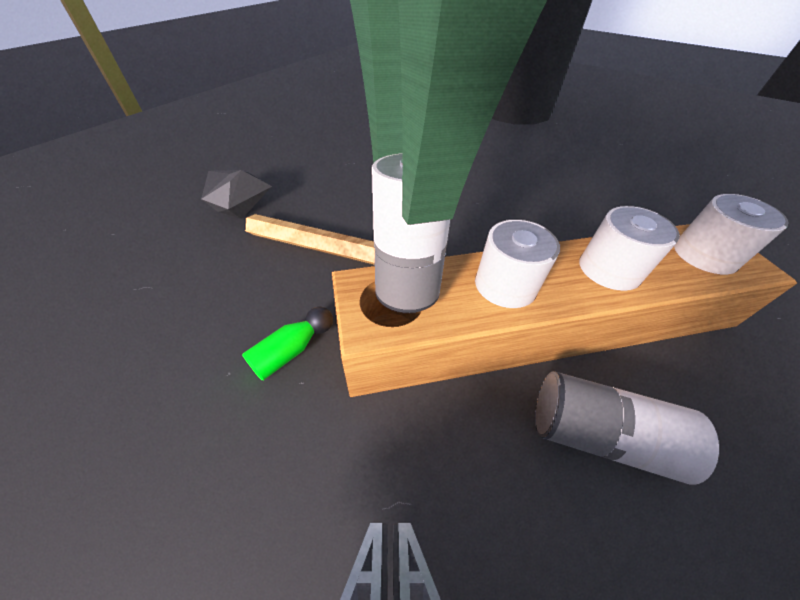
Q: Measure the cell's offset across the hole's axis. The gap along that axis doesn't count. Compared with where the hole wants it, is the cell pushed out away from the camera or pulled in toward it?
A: Pushed out
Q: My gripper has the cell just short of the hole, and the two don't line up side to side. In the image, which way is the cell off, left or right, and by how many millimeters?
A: Right, 6.2 mm
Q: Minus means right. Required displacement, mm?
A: 6.2 mm
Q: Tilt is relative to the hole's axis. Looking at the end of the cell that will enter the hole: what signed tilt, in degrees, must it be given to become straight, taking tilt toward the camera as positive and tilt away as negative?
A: -8.7°
